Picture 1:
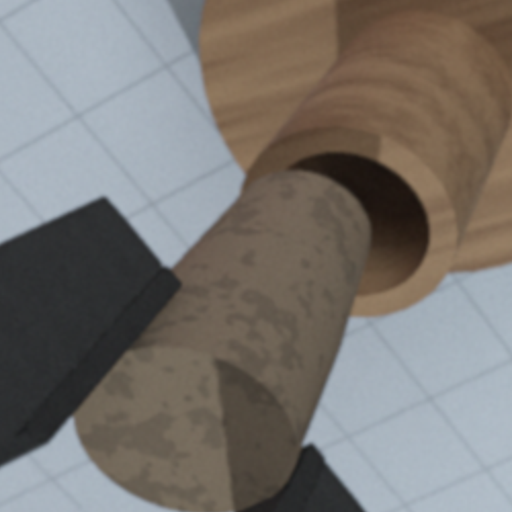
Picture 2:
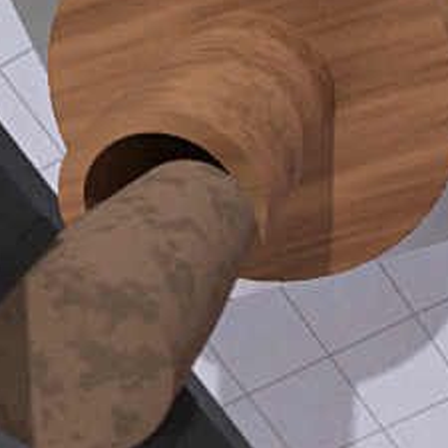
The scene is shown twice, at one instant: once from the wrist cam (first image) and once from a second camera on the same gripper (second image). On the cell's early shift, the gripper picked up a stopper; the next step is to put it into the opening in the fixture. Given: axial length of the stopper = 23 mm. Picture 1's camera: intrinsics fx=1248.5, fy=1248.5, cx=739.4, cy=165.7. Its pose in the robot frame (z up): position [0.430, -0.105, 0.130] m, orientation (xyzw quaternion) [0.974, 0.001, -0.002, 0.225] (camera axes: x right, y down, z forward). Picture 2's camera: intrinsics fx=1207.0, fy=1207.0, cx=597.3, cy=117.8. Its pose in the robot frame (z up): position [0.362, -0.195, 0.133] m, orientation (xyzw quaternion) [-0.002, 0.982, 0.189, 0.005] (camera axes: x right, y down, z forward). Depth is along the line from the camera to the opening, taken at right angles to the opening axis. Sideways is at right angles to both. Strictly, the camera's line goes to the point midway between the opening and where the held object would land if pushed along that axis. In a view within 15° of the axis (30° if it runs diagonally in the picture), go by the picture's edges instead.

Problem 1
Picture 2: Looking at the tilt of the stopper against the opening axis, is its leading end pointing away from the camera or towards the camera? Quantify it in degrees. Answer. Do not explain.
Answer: 2 degrees away
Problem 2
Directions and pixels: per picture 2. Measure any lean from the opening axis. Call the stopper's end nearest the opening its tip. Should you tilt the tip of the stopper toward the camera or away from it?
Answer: toward
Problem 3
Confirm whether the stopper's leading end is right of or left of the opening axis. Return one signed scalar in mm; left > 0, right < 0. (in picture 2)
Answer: -3
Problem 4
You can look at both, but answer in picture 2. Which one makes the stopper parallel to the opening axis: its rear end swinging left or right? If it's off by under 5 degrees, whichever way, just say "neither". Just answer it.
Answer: neither
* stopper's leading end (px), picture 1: (303, 228)
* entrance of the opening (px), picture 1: (348, 225)
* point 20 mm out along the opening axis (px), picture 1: (258, 376)
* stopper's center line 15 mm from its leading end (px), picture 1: (234, 349)
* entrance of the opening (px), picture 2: (162, 204)
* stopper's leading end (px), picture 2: (192, 220)
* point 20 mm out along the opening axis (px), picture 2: (58, 336)
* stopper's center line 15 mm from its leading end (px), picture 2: (119, 306)
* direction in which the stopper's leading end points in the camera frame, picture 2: [0.02, -0.31, 0.95]
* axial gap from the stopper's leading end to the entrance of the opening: 2 mm
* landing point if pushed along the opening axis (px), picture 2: (198, 211)
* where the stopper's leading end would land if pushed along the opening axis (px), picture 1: (309, 218)
